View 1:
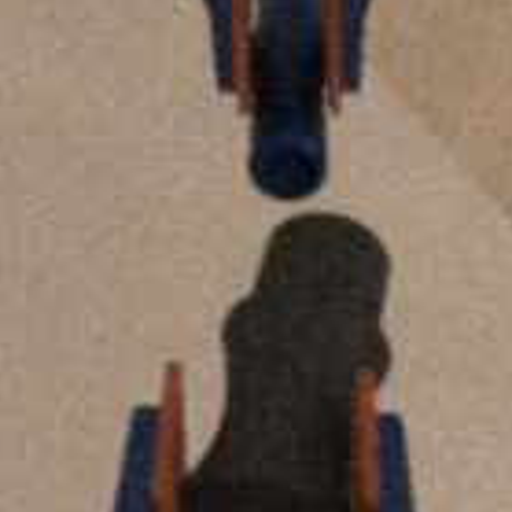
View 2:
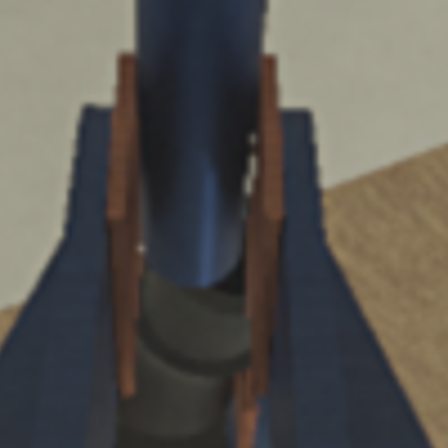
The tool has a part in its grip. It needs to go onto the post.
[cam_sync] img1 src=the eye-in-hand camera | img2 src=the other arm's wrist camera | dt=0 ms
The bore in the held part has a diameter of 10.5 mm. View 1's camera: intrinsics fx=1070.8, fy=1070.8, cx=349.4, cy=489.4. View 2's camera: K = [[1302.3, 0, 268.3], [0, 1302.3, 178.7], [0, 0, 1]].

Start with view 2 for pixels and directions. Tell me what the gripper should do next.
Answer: Tilt the part's back end 10.5° to the right and 2.8° nearer to the camera, pivoting on its leading end. Shift the part 4.5 mm to the left and 5.3 mm nearer to the camera. Then push it straight on.
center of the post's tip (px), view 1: (287, 174)
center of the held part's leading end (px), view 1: (328, 260)
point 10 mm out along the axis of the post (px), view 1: (286, 225)
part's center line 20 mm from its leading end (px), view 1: (297, 386)
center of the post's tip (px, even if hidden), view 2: (191, 247)
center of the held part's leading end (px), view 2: (235, 249)
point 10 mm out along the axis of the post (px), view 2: (190, 291)
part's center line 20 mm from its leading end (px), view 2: (197, 315)
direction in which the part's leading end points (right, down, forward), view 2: [0.25, -0.44, -0.86]
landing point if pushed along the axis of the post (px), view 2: (239, 204)
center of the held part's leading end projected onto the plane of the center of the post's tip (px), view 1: (326, 208)
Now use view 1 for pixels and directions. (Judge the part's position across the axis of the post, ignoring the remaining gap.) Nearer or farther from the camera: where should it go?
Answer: nearer
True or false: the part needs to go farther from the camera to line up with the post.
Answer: False
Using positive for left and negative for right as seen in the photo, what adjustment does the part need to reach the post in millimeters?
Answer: +4.8 mm
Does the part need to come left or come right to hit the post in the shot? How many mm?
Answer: Left, 4.8 mm
